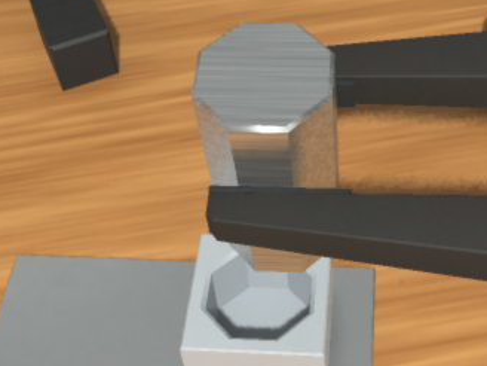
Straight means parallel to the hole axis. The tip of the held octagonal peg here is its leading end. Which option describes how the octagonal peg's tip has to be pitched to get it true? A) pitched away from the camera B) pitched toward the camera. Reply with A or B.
B
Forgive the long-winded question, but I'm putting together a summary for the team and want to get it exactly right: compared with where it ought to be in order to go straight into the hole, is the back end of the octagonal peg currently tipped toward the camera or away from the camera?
Toward
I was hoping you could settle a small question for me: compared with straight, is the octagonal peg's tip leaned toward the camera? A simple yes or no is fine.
No
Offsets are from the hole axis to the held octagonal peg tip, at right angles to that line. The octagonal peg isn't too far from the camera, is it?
No, it isn't.
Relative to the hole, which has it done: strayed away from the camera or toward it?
toward
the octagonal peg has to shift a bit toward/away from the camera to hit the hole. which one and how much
away, 1.1 mm
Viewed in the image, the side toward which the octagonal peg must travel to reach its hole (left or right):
Left
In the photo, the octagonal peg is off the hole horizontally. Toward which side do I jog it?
The left side
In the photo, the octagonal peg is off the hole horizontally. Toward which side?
The right side
